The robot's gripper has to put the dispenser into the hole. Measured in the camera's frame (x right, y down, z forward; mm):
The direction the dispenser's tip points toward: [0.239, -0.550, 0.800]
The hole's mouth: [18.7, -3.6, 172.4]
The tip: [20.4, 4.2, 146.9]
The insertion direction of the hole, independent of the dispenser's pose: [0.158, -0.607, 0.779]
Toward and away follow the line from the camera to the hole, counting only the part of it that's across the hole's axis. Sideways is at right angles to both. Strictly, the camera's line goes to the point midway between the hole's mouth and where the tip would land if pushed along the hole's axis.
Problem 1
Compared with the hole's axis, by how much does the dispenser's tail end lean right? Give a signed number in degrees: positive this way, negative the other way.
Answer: -5
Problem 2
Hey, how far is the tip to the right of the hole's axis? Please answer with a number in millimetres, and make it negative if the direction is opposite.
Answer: 5.5
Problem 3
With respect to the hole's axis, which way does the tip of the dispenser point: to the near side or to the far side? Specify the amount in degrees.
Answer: 3° to the far side
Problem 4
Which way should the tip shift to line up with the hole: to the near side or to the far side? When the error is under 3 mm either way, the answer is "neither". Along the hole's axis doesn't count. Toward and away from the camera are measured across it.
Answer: far side
